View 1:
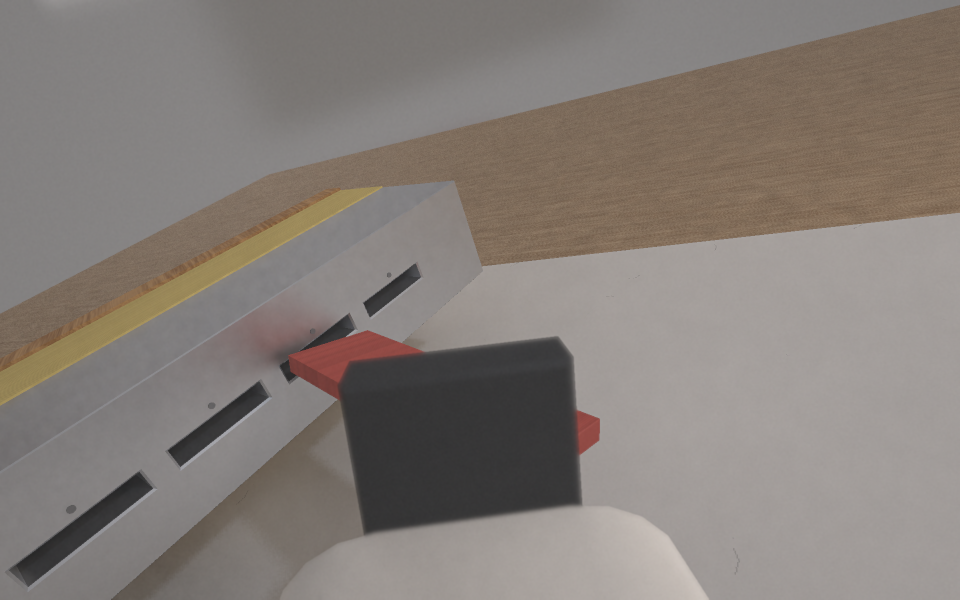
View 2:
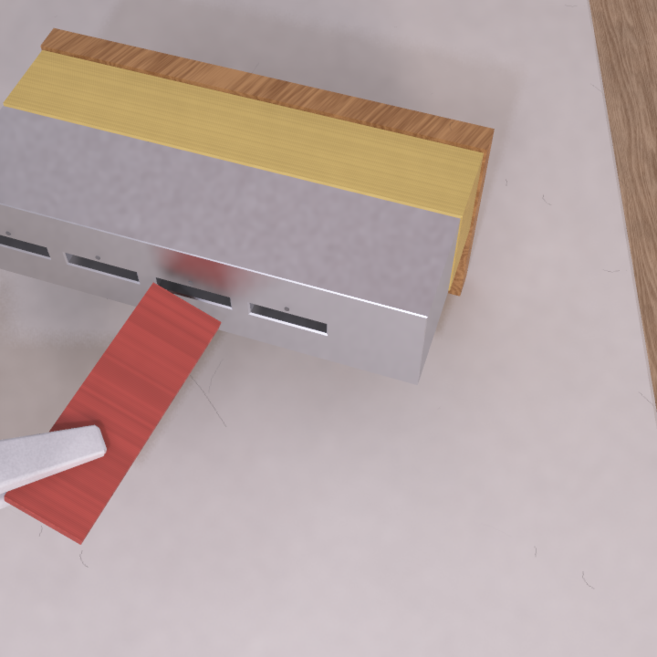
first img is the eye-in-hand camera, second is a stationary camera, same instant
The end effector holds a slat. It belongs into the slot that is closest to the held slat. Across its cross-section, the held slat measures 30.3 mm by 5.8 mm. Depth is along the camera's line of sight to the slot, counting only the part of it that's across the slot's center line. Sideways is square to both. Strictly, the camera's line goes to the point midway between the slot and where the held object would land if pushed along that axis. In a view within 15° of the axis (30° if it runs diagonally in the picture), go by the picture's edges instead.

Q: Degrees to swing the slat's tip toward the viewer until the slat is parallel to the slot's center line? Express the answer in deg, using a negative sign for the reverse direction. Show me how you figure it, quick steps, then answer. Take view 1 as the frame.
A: If it were straight, the slat would be seen about 36° from end-on
It's seen about 33° from end-on
Its tail end leans 36 - 33 = 3° toward the viewer, so its tip points away from the viewer
Answer: 3
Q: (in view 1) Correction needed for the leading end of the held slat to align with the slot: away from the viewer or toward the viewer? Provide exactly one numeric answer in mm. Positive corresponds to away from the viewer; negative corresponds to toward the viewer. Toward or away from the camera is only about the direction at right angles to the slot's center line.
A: -0.1
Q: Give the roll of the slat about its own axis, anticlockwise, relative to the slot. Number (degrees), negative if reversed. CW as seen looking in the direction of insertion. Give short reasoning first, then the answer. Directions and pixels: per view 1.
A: Across its tip, its midline runs from [329, 341] to [332, 357]
Matched to the slot, that would run from [327, 343] to [334, 356]
So it's rolled about 18° clockwise
Answer: -18
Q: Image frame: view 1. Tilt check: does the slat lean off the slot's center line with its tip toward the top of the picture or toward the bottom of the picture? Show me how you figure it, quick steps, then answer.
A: Tip at [330, 349]
10 mm back along its center line: [346, 356]
If it were straight, that would be at [348, 353]
The difference has a component of 3.7 px toward the bottom of the picture
At about 3.04 px/mm, that's 3.7 / 3.04 = 1.2 mm
Its tail end leans asin(1.2 / 10) = 7° that way, so its tip points toward the top of the picture
Answer: up
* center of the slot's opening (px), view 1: [320, 346]
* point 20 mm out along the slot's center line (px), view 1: [356, 354]
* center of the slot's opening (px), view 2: [192, 293]
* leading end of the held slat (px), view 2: [186, 305]
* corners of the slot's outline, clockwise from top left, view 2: [154, 277], [229, 298], [230, 308], [157, 288]
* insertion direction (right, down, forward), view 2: [0.31, -0.78, 0.54]
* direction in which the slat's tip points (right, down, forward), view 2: [0.43, -0.76, 0.48]
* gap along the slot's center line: 6.0 mm
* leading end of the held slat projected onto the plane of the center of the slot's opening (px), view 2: [192, 293]
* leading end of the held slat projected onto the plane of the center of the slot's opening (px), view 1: [320, 347]
